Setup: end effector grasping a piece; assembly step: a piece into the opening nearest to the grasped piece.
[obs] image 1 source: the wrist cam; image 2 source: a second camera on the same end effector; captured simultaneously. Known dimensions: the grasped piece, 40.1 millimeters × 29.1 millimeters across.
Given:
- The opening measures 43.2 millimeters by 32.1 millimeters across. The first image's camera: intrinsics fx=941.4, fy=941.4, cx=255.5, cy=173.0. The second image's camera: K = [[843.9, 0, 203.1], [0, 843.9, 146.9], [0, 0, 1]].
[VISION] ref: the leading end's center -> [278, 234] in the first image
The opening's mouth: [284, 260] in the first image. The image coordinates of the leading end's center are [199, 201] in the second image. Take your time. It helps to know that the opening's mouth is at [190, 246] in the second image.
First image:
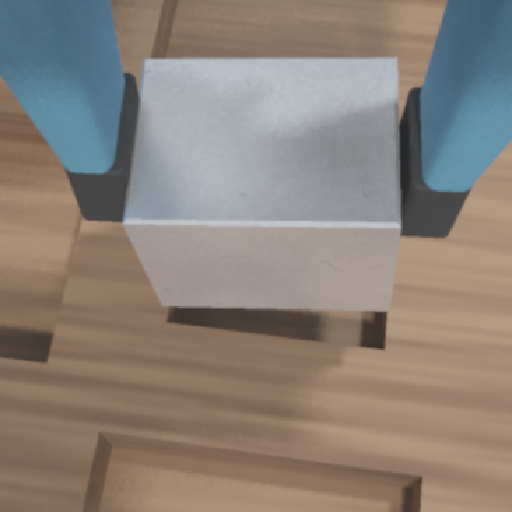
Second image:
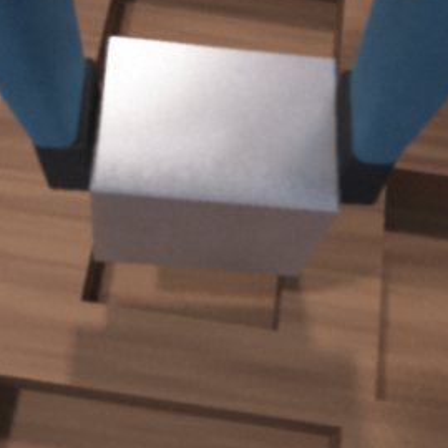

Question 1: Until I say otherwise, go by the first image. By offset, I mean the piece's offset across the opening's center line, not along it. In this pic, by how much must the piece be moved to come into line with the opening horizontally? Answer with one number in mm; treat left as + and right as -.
-1.2 mm
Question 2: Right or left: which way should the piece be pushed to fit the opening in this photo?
It should be pushed to the right.
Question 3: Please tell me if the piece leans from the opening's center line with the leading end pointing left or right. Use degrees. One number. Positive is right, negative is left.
3
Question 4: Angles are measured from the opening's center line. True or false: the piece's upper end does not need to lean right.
false
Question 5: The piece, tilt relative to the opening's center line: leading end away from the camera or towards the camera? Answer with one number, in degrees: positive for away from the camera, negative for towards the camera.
-1
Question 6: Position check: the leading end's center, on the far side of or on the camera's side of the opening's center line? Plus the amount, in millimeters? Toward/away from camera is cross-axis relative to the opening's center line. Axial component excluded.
camera's side, 2.8 mm
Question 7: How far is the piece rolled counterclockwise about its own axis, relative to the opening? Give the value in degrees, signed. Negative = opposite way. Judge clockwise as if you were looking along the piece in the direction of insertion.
5
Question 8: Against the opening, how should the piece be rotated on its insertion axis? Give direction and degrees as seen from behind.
Clockwise 5°
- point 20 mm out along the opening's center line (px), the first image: [284, 219]
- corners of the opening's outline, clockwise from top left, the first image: [193, 178], [396, 201], [384, 350], [166, 322]
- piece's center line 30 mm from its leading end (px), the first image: [267, 156]
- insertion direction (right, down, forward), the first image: [0.03, 0.46, 0.89]
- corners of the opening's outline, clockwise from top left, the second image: [108, 168], [292, 195], [278, 331], [80, 301]
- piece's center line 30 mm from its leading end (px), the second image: [215, 136]
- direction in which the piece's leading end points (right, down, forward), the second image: [-0.10, 0.43, 0.90]
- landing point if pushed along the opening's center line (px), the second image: [195, 234]
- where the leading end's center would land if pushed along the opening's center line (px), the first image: [279, 273]
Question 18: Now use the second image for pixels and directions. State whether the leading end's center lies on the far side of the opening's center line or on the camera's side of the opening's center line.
far side
